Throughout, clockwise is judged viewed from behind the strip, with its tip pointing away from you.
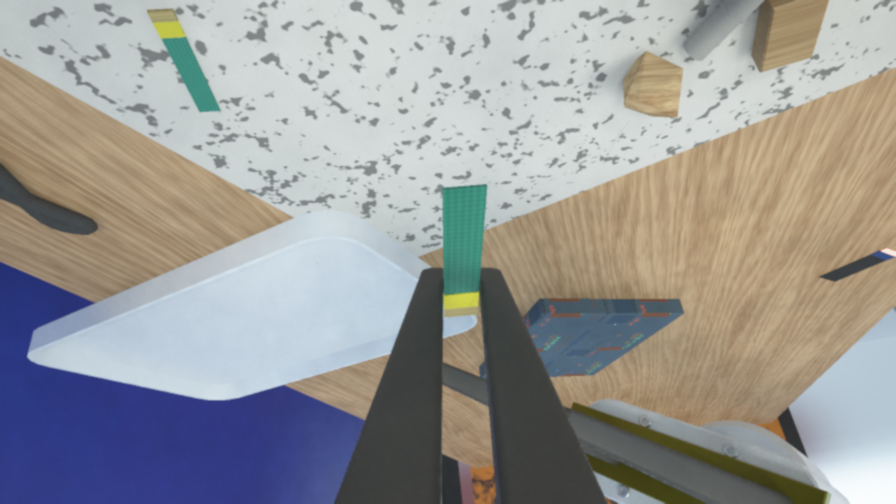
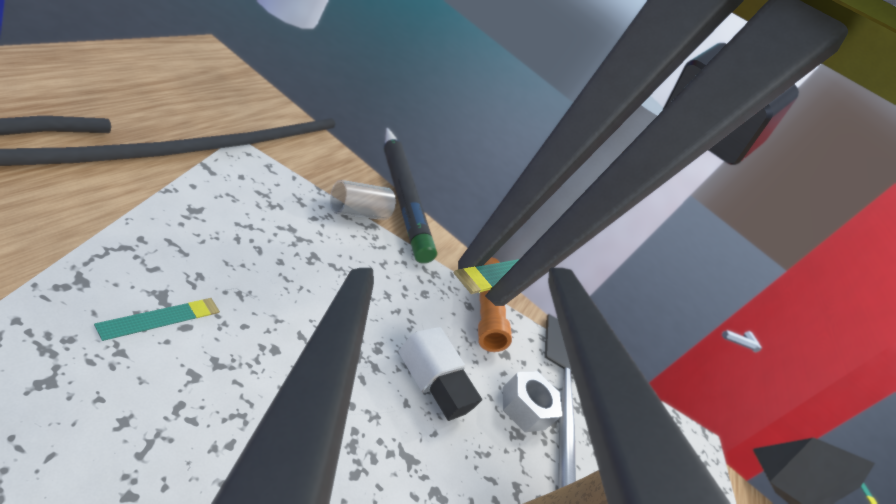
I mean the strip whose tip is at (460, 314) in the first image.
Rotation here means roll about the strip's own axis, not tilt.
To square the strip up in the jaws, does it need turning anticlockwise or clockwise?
Clockwise

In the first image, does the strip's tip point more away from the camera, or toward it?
Away

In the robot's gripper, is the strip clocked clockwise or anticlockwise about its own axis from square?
Anticlockwise
